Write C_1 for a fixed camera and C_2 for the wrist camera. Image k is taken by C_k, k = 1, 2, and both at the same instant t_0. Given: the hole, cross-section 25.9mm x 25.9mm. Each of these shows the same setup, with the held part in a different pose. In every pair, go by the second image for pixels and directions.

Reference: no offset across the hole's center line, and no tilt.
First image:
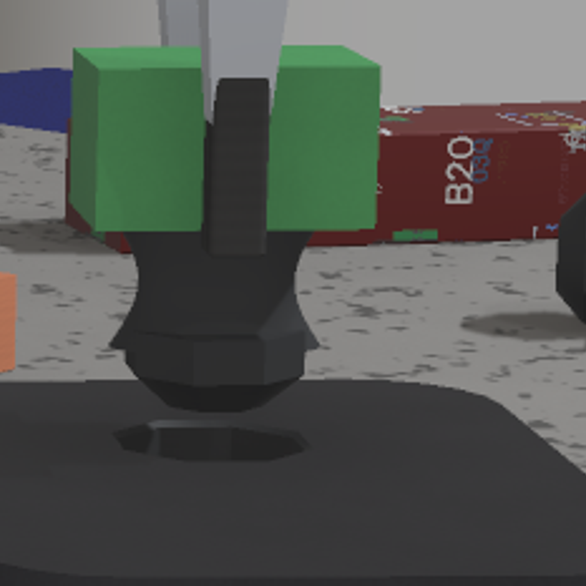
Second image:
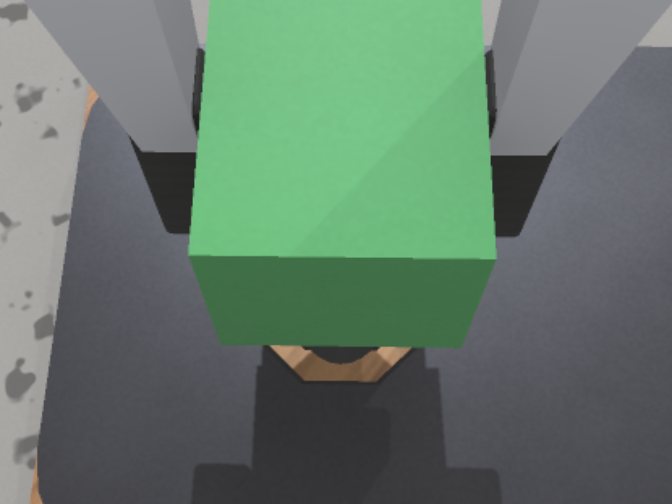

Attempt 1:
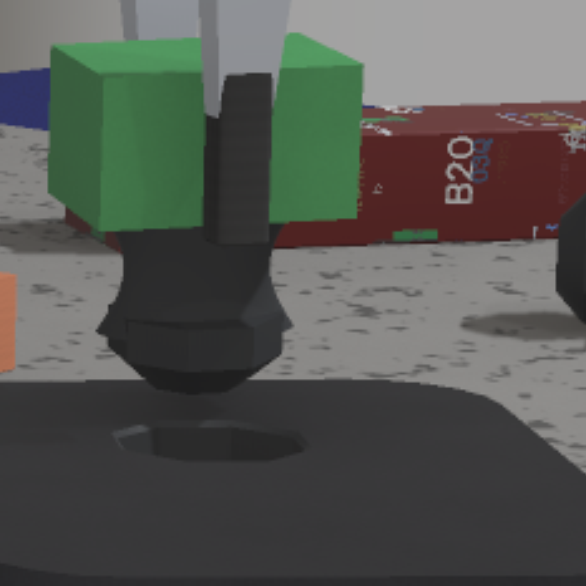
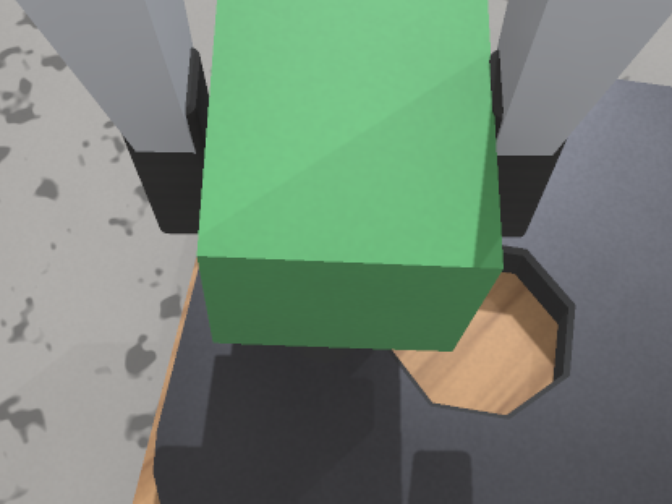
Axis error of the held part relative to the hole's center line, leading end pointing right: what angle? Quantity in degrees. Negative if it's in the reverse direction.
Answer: -4.1

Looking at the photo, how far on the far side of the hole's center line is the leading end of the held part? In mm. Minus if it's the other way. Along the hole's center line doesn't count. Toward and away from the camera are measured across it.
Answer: 0.8

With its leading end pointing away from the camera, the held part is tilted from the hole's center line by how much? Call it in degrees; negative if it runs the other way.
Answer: 0.3

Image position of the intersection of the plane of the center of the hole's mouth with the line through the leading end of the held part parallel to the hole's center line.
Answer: [323, 291]

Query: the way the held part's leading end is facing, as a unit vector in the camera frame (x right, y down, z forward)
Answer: [-0.06, 0.36, 0.93]

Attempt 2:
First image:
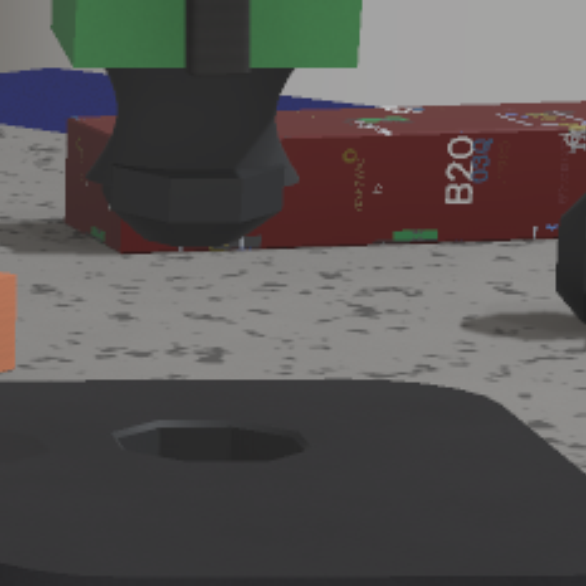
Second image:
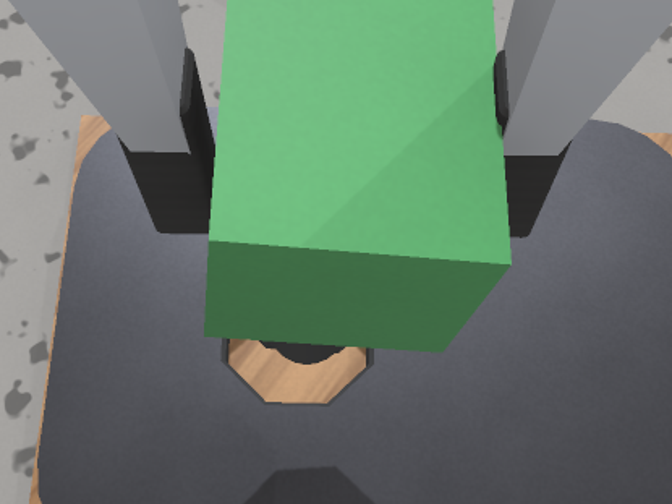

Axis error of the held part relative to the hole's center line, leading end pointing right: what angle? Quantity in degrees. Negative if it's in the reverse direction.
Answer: -5.9

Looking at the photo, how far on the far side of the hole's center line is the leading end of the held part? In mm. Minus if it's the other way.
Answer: -4.1

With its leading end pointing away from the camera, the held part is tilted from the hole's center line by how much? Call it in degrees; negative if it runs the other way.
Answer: -0.7

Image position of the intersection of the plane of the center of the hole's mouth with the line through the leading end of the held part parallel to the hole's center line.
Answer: [298, 353]

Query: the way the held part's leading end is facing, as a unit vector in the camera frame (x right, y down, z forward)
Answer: [-0.14, 0.38, 0.91]

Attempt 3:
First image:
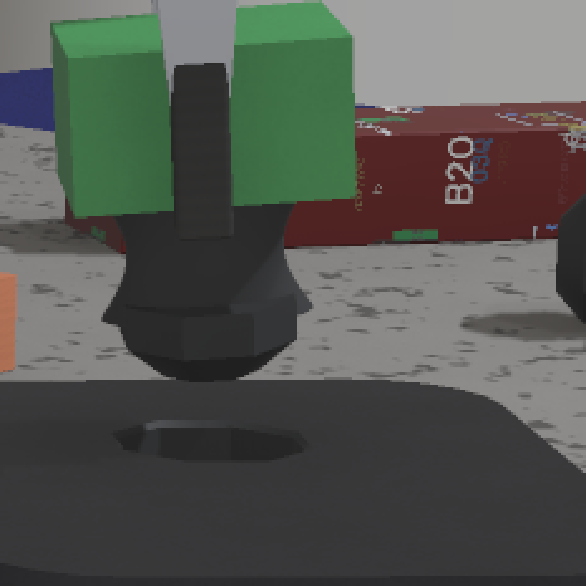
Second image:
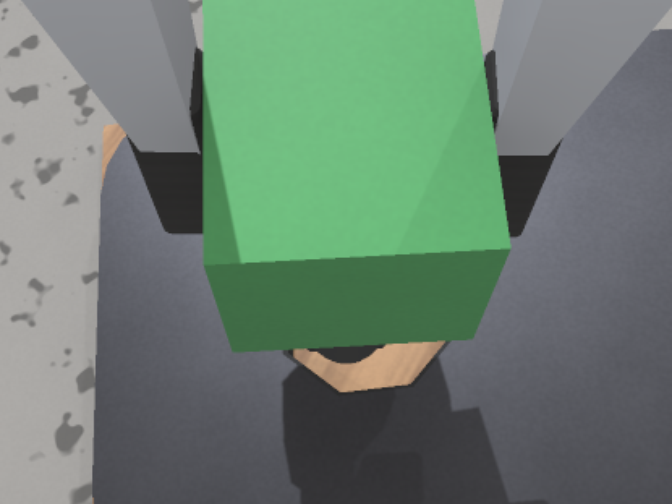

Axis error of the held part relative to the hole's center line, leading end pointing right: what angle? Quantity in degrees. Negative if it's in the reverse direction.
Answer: -4.7

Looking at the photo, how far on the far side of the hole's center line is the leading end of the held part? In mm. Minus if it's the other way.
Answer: 0.0

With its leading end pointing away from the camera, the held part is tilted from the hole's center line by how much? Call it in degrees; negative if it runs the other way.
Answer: 4.6

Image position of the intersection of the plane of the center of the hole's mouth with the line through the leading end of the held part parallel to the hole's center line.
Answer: [346, 313]

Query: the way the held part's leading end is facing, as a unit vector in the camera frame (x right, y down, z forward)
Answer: [0.01, 0.37, 0.93]

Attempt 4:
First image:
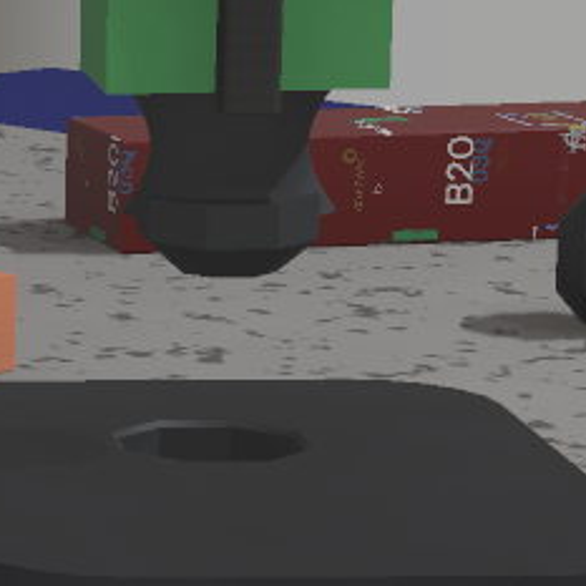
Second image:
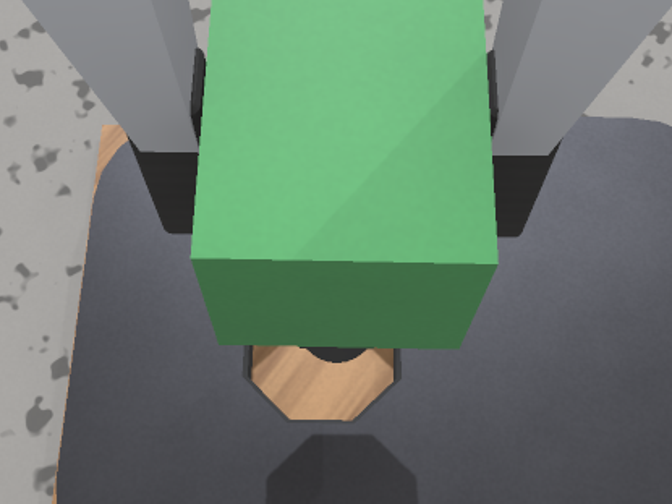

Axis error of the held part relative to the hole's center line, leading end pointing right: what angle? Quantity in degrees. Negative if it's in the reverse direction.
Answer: -1.0

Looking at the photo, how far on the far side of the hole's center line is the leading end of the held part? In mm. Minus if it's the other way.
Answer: 0.8

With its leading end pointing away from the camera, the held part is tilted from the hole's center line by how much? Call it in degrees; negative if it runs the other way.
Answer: 0.7

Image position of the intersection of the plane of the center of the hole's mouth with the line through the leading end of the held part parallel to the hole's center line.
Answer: [336, 341]

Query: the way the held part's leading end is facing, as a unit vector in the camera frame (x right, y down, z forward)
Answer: [-0.01, 0.36, 0.93]

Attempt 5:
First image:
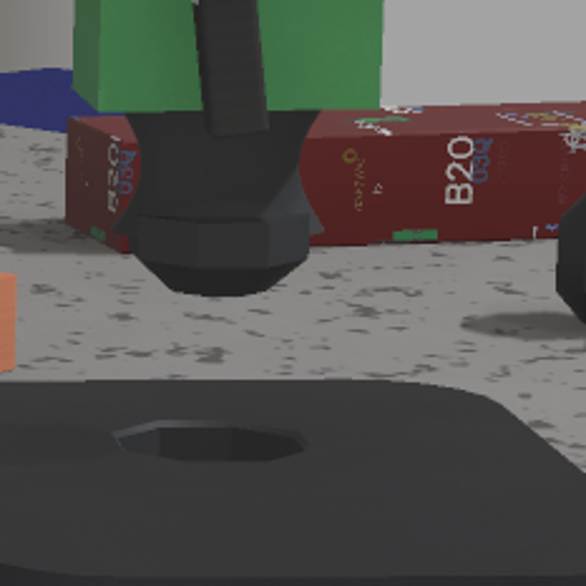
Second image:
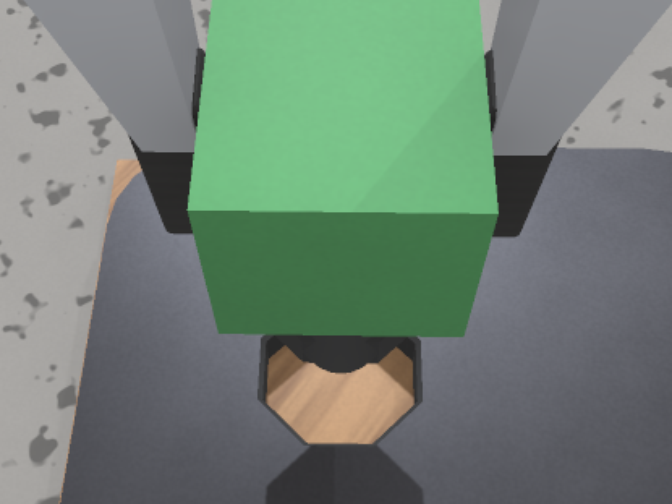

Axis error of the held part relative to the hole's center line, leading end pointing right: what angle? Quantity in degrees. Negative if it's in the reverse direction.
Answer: 0.0

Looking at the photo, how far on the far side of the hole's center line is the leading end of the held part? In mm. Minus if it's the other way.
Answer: 0.0

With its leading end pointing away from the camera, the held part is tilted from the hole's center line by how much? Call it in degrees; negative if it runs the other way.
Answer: 0.0

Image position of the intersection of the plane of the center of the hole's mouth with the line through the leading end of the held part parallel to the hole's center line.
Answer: [340, 368]

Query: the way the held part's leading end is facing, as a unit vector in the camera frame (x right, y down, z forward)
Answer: [0.01, 0.48, 0.87]
